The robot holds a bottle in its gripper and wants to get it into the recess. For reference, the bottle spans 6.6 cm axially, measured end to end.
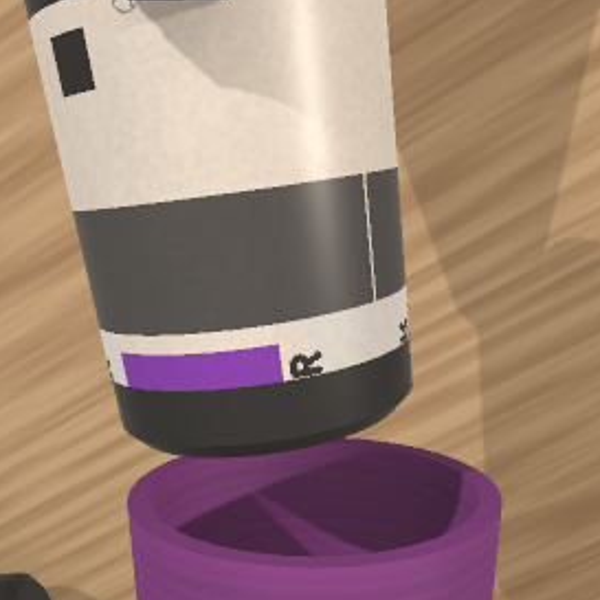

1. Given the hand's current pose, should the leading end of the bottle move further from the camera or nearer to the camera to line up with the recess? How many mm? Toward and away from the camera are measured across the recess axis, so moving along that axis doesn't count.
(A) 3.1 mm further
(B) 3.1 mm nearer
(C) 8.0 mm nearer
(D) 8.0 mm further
C

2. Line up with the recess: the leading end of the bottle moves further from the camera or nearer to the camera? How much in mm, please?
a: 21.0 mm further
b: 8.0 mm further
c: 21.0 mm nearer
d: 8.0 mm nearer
d

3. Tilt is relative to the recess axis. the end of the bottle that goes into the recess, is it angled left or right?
right

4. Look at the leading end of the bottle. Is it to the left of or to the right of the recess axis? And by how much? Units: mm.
5.4 mm left

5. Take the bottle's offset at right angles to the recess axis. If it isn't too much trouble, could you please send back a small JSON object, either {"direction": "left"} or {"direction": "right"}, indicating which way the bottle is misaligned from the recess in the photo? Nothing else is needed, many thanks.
{"direction": "left"}

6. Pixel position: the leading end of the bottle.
(269, 413)

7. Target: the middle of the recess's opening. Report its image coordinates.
(314, 488)

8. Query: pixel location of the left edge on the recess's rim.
(151, 490)

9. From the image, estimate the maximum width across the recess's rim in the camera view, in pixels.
329

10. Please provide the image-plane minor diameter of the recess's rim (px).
114

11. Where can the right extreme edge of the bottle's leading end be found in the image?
(396, 397)

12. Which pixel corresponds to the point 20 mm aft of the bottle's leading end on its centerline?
(244, 244)

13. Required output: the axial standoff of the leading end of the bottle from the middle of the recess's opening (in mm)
7.2

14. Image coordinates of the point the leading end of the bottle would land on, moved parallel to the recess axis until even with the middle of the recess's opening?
(270, 468)

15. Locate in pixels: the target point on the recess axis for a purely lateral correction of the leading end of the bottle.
(314, 430)

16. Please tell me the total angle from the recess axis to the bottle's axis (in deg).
7.1
